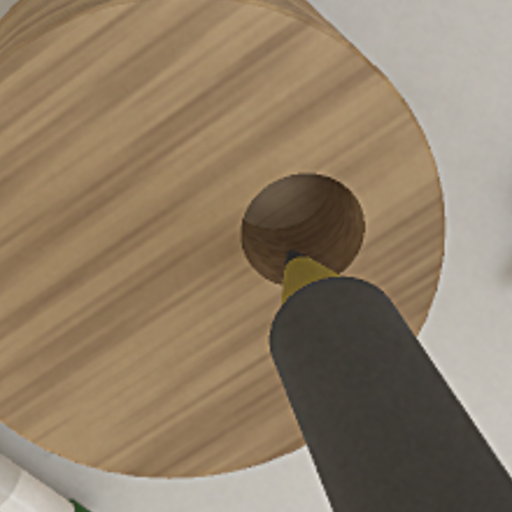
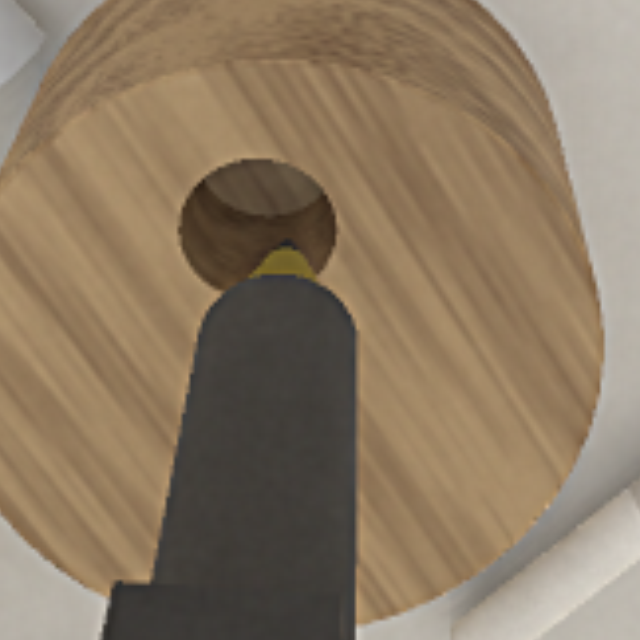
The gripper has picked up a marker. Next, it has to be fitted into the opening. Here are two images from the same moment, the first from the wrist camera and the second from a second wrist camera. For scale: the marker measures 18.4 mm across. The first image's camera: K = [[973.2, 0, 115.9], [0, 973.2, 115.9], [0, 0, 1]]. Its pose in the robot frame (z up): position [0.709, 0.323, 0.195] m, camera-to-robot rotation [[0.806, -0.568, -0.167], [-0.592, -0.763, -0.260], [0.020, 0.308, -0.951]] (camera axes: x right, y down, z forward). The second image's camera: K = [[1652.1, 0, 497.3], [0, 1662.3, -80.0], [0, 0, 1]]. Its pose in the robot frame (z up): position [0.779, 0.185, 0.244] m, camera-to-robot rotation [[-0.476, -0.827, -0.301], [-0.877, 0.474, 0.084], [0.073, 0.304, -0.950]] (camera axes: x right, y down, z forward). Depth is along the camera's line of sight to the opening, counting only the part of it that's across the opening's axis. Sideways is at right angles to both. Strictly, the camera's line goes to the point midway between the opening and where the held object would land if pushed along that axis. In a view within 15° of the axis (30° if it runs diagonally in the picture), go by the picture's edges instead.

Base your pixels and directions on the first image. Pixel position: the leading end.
(291, 254)
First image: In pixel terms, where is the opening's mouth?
(302, 231)
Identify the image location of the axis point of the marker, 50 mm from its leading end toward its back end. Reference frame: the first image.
(392, 446)
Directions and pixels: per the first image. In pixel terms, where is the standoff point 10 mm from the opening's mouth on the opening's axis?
(316, 259)
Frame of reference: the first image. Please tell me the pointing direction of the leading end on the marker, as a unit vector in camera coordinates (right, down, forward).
[-0.06, -0.31, 0.95]
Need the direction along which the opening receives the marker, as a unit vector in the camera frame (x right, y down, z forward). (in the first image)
[-0.02, -0.31, 0.95]
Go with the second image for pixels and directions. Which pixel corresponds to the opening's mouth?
(258, 230)
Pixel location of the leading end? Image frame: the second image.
(287, 245)
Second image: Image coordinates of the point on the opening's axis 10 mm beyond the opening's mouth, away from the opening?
(252, 269)
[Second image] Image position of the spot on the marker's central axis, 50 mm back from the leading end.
(265, 470)
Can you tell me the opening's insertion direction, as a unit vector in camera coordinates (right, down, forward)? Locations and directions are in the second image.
[-0.07, -0.30, 0.95]
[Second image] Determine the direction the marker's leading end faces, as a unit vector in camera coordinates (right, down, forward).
[-0.08, -0.26, 0.96]
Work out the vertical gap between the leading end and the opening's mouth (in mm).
0.2 mm
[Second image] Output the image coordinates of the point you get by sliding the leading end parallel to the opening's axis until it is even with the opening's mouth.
(287, 244)
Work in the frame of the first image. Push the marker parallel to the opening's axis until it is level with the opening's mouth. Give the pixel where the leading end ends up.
(291, 254)
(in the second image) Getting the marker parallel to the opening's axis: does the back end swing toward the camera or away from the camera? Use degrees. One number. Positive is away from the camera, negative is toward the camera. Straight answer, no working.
2
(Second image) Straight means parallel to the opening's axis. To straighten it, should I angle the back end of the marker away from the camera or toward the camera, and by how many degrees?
Away from the camera, 2 degrees
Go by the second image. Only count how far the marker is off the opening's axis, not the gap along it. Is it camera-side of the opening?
No.
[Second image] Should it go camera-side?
Yes.
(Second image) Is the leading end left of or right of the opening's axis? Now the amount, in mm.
right, 4.0 mm
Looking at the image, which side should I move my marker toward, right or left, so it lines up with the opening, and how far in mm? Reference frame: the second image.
Left, 4.0 mm
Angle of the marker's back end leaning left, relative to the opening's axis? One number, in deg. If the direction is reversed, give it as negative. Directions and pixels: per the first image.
-2
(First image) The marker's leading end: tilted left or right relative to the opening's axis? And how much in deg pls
left, 2°
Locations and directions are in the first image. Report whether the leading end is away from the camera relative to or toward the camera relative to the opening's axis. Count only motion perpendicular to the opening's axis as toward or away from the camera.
away
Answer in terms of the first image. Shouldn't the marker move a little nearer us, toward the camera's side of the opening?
Yes
